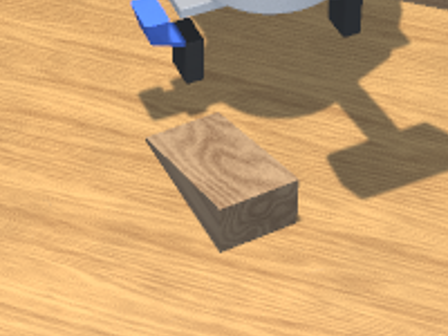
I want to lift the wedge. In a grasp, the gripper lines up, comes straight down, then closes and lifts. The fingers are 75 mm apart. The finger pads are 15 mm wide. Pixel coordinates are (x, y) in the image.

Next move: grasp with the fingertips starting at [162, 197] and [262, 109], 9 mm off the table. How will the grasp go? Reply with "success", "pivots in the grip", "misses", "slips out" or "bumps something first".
slips out
